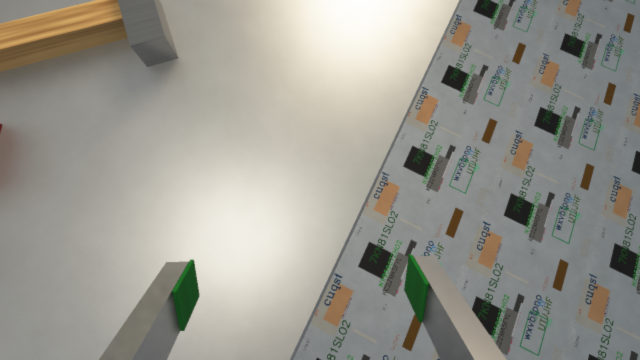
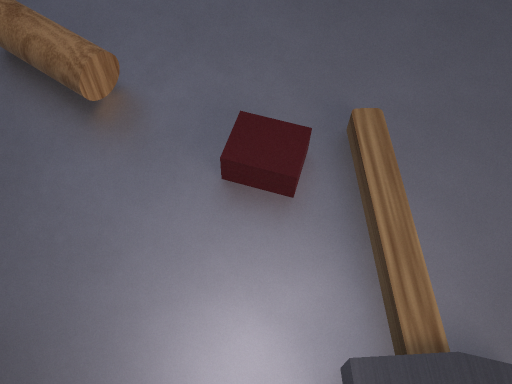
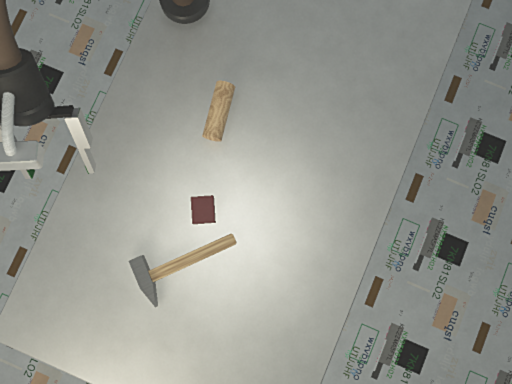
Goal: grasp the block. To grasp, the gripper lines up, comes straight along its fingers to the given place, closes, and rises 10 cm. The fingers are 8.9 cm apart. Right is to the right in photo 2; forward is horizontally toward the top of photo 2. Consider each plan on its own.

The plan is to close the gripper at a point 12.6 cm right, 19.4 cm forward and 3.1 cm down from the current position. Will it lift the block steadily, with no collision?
No

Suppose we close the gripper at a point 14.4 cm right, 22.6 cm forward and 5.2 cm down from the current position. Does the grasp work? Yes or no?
No

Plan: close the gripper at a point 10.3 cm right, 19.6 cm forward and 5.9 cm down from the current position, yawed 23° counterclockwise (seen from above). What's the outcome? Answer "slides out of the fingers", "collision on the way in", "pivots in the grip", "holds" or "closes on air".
collision on the way in

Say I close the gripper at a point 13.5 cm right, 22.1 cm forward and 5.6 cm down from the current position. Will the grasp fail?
Yes

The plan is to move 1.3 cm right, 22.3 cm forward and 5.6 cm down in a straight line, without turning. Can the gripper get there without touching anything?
No.

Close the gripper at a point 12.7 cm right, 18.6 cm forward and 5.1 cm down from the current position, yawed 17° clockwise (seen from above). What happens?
It's held firmly, and lifts cleanly.
